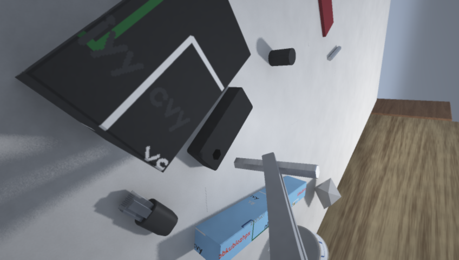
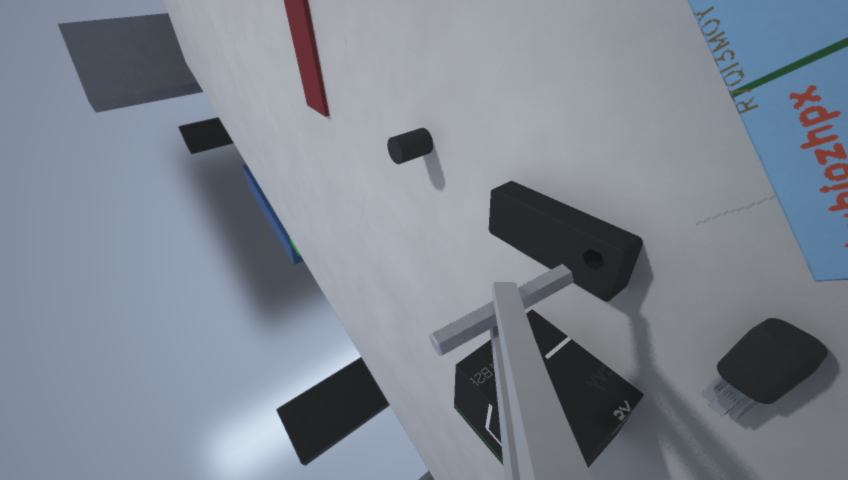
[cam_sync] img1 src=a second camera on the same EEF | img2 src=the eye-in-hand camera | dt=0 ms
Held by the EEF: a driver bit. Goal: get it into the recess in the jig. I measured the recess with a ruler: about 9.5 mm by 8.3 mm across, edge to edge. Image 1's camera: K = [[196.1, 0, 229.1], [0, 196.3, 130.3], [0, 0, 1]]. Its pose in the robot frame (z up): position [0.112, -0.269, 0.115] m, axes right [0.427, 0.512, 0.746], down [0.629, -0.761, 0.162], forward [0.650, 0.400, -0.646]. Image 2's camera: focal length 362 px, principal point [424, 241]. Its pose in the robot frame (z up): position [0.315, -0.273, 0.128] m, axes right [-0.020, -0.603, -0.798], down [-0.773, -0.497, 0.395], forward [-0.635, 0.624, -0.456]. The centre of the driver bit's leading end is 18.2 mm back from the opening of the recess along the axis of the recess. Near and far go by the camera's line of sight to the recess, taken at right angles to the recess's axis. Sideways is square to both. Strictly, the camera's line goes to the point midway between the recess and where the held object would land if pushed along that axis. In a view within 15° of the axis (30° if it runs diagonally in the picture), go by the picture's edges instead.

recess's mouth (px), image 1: [216, 154]
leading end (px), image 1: [236, 162]
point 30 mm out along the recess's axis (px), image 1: [248, 165]
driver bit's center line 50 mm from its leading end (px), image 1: [307, 170]
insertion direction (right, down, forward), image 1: [-0.75, -0.16, 0.65]
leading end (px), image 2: [566, 273]
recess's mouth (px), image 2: [593, 259]
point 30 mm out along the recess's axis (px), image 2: [543, 294]
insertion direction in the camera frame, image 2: [0.80, -0.40, 0.46]
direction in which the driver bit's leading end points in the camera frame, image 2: [0.87, -0.39, 0.29]
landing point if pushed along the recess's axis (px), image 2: [595, 253]
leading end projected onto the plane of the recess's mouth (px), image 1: [218, 156]
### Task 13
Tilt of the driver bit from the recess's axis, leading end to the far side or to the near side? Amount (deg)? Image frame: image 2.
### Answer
near side, 9 degrees
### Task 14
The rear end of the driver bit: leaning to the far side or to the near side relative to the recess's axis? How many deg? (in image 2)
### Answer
far side, 9 degrees
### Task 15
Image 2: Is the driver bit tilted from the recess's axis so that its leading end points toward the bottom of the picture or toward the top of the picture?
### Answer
down
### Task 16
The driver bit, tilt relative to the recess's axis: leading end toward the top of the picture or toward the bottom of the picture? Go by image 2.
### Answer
down
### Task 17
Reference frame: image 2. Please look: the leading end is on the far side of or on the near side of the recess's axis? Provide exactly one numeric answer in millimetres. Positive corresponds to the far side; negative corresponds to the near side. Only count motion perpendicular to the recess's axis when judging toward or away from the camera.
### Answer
-2.8
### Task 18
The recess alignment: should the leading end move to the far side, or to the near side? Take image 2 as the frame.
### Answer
far side
